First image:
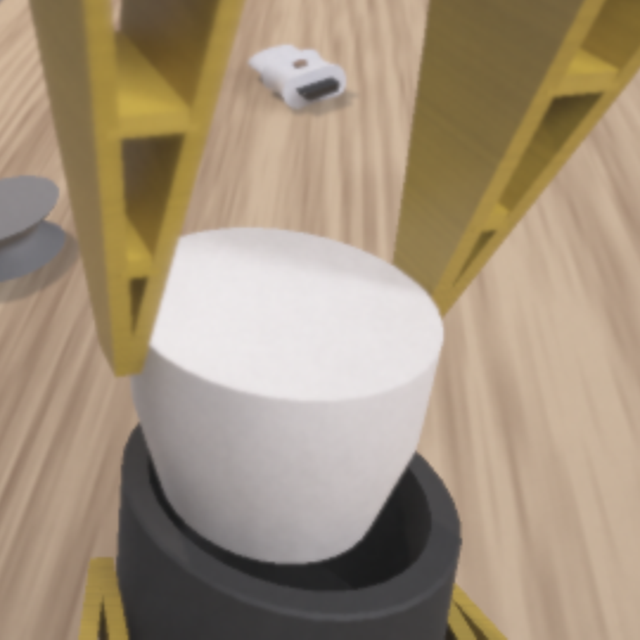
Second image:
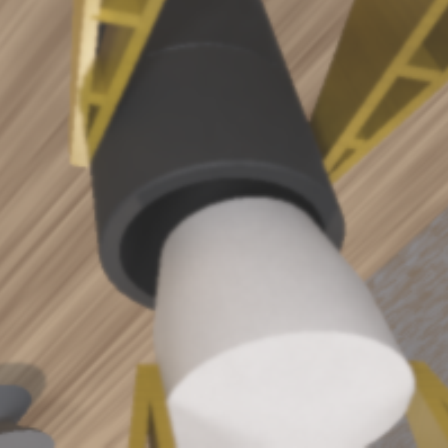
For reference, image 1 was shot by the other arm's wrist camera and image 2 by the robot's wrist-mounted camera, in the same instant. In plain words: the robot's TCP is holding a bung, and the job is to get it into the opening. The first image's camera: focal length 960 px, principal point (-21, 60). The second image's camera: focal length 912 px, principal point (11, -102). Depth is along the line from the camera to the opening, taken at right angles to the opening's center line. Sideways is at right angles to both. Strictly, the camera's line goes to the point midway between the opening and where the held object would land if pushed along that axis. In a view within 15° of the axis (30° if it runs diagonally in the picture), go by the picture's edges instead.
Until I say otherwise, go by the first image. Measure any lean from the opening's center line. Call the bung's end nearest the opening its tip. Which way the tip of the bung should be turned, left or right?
It should be turned to the left.
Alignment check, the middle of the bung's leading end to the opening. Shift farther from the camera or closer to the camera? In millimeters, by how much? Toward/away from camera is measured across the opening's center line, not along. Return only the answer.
1.5 mm farther
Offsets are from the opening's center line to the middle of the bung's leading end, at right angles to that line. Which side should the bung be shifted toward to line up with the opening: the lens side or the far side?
the far side
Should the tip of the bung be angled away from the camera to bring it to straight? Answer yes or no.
no
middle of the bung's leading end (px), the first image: (264, 479)
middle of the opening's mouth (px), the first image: (283, 480)
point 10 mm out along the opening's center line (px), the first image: (291, 411)
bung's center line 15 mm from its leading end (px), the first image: (271, 375)
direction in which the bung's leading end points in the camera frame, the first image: [0.04, 0.95, 0.32]
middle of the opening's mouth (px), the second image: (221, 247)
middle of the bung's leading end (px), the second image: (239, 251)
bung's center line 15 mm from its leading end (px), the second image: (266, 339)
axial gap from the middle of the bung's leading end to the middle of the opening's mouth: 0.7 mm
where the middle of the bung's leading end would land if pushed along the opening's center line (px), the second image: (238, 247)
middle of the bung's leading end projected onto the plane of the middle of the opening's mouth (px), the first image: (263, 484)
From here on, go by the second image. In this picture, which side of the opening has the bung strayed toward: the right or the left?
It has strayed toward the right.
